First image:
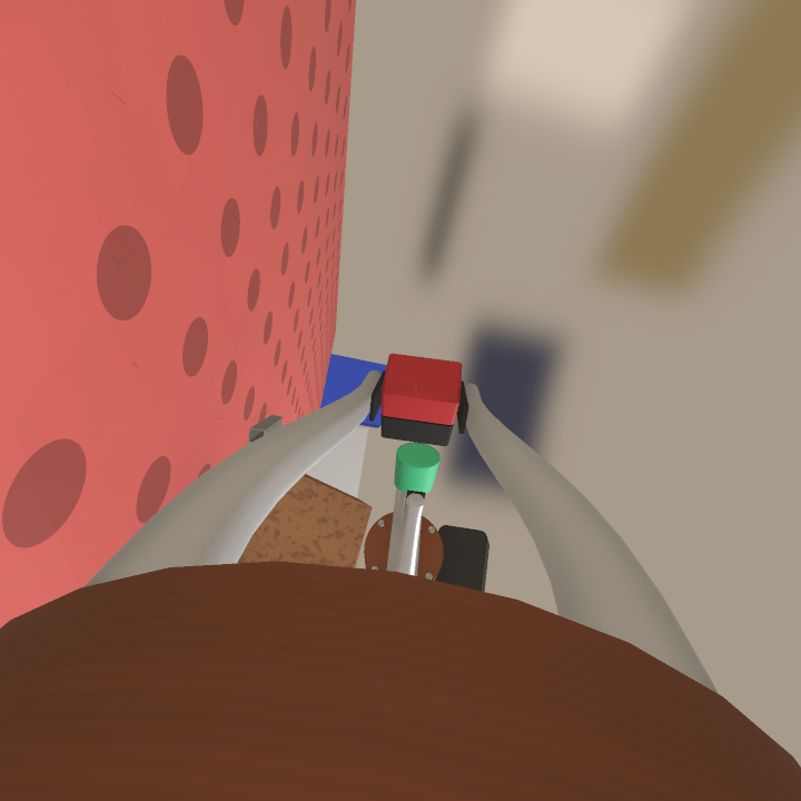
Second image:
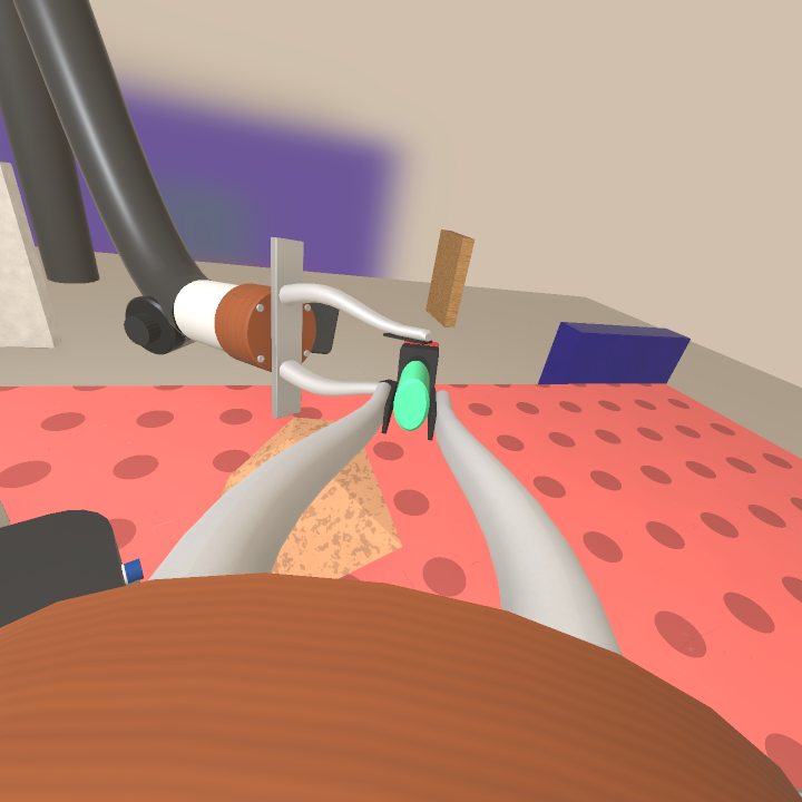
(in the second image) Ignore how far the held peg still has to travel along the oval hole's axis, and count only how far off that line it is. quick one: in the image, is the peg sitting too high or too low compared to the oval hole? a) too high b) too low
a
